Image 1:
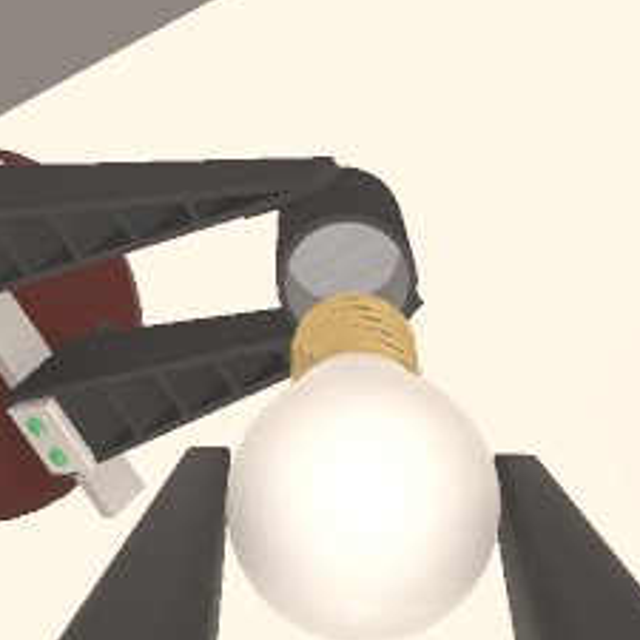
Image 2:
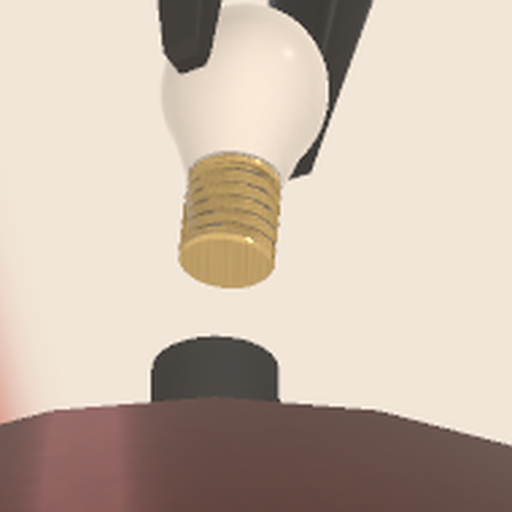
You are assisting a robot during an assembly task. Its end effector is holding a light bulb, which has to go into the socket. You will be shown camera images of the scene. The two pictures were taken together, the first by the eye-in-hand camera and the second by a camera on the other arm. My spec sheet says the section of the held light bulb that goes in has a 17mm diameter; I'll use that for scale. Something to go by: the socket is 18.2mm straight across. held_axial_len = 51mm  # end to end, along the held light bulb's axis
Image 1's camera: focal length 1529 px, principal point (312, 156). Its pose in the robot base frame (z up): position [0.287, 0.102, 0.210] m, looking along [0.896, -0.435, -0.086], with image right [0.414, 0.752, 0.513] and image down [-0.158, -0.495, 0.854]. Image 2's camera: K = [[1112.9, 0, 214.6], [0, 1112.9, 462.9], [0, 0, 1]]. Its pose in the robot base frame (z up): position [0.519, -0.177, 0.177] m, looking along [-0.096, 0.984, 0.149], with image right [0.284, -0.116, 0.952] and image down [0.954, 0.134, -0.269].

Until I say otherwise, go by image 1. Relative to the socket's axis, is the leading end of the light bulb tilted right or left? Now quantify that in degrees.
Right, 2°
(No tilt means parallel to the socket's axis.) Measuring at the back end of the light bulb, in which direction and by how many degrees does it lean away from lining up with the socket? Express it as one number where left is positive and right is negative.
+2°
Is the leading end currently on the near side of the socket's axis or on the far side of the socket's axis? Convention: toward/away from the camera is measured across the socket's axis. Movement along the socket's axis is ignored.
Far side
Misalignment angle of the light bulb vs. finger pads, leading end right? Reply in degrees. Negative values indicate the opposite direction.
0
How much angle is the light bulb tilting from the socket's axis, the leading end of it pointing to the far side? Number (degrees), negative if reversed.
-7
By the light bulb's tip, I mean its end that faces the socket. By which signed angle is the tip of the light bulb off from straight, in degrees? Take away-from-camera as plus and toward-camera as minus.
-7°
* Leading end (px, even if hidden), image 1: (353, 346)
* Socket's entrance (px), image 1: (347, 282)
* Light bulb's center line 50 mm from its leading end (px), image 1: (367, 579)
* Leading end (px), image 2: (225, 264)
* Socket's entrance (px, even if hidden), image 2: (215, 370)
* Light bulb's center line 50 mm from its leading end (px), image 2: (250, 34)
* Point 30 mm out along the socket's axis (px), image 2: (215, 222)
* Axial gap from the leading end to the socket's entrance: 20.2 mm
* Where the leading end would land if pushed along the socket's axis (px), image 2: (226, 367)
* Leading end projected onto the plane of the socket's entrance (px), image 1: (347, 295)
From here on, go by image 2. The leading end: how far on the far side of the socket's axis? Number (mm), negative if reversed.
-1.0
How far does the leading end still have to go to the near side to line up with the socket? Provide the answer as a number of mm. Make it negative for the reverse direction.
-1.0
